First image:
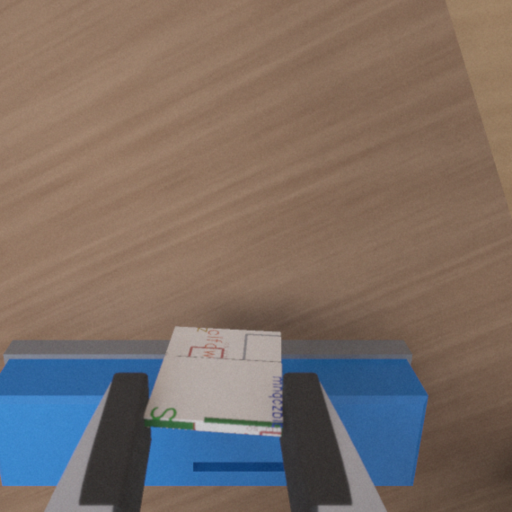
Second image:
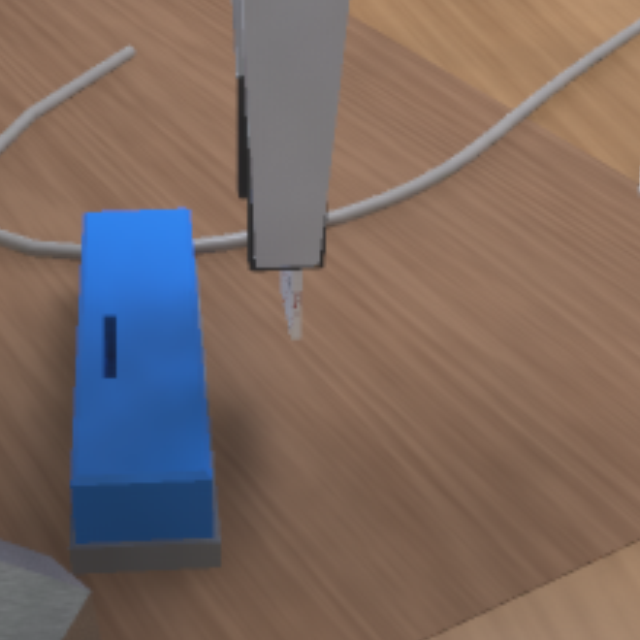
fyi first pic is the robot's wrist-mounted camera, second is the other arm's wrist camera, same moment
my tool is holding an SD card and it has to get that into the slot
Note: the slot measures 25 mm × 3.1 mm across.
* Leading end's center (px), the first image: [227, 332]
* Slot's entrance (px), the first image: [240, 466]
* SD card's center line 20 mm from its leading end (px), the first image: [218, 385]
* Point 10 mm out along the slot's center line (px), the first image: [242, 497]
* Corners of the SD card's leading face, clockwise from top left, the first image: [175, 326], [280, 331], [280, 339], [175, 334]
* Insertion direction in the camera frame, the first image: [0.00, -0.36, 0.93]
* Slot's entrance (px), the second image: [109, 346]
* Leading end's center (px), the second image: [290, 315]
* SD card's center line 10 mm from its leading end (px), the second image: [291, 277]
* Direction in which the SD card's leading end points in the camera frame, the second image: [0.02, 0.86, 0.52]
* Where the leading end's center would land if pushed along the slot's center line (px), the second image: [290, 329]
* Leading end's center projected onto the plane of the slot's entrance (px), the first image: [227, 324]

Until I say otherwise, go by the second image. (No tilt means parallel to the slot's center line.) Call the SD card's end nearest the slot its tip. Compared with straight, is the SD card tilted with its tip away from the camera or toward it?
It's tilted with its tip toward the camera.

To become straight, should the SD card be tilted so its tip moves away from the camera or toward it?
It should be tilted so its tip moves away from the camera.

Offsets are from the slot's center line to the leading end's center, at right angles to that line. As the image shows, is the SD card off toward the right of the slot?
Yes

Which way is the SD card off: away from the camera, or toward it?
away

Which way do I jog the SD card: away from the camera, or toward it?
toward

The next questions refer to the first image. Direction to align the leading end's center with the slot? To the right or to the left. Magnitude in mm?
2 mm right

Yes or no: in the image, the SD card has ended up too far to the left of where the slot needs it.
Yes
